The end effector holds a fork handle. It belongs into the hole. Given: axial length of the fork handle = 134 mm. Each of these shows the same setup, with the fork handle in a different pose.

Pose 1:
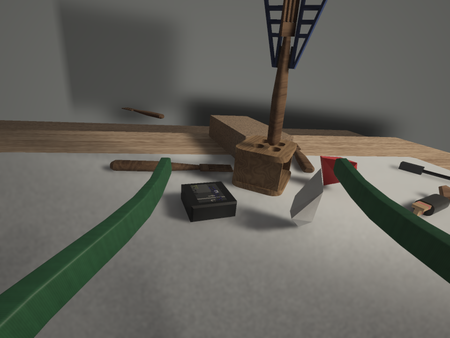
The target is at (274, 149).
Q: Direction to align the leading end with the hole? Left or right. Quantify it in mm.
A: right, 2.0 mm
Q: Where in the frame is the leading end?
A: (273, 144)
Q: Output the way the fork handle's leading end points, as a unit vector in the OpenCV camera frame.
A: [-0.02, 0.87, 0.49]

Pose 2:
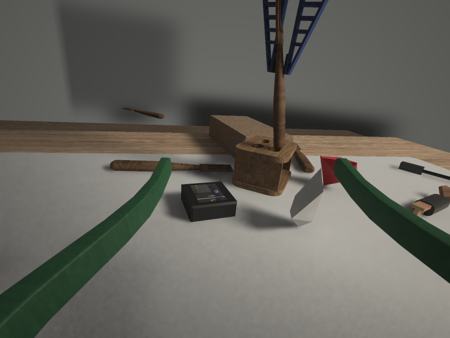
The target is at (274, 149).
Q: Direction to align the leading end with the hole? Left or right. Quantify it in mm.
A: left, 4.7 mm
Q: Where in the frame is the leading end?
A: (279, 149)
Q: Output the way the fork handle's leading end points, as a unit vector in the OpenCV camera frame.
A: [0.06, 0.95, 0.31]

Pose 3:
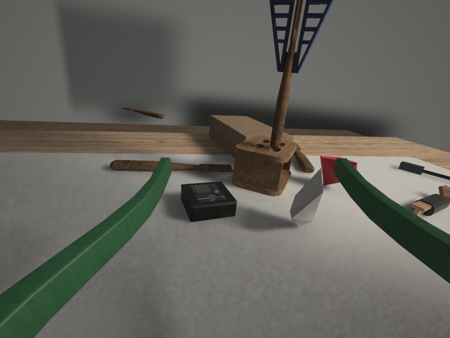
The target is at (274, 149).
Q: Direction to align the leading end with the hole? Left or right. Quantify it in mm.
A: 0.0 mm
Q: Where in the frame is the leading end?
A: (274, 148)
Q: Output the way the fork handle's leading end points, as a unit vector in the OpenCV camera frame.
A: [-0.09, 0.93, 0.37]

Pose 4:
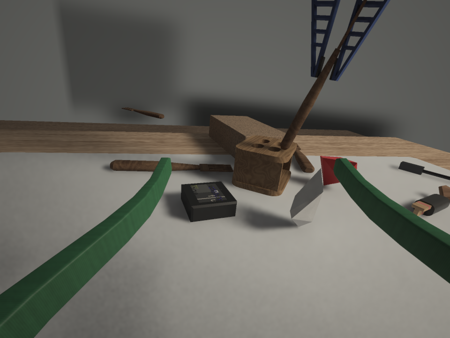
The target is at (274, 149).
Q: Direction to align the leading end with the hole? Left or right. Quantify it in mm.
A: left, 8.8 mm
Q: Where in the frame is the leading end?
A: (283, 147)
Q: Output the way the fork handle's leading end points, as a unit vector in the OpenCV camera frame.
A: [-0.33, 0.78, 0.53]

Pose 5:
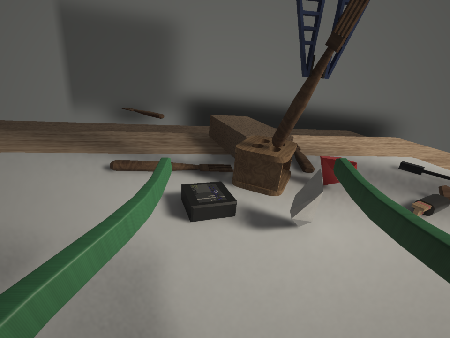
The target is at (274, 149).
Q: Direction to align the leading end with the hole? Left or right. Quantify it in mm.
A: left, 0.2 mm
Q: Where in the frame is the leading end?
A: (275, 144)
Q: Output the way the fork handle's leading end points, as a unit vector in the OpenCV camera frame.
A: [-0.33, 0.72, 0.61]

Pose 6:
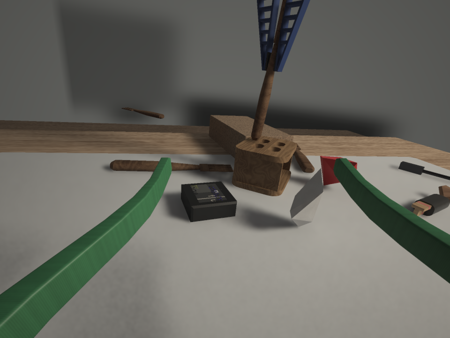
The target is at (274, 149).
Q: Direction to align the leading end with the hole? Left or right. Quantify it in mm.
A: right, 21.7 mm
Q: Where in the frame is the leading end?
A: (255, 139)
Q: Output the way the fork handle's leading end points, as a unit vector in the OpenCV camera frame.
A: [-0.16, 0.89, 0.43]
